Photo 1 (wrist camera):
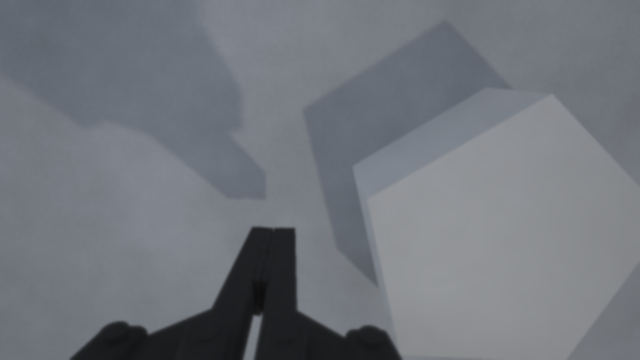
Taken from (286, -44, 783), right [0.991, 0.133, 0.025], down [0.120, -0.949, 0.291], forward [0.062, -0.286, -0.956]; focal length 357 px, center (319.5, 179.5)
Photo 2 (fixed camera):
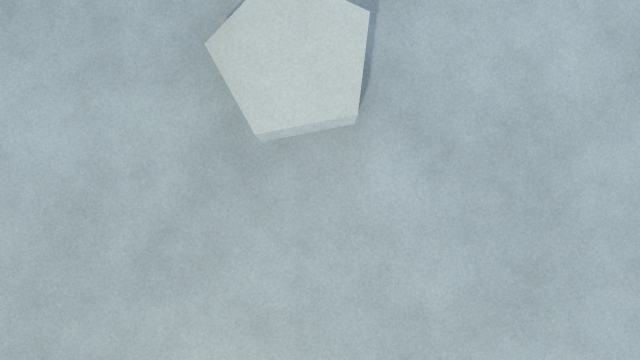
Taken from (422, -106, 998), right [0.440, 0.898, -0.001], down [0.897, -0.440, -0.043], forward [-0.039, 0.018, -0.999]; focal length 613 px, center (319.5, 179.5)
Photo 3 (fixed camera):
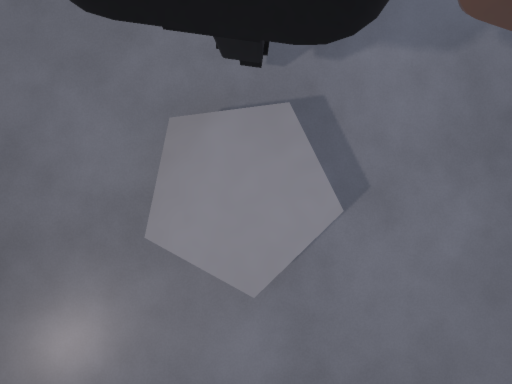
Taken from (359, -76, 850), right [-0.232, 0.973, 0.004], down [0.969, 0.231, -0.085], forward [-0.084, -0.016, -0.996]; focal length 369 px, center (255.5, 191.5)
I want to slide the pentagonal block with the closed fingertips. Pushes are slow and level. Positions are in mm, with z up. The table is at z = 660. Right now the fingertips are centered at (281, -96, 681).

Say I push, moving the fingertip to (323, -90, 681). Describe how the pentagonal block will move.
It slides along with almost no turn.

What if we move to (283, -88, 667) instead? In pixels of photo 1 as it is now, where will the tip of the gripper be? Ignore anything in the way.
(287, 203)

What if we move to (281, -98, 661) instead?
(278, 222)

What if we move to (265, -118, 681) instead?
(220, 297)

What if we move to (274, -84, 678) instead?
(256, 198)
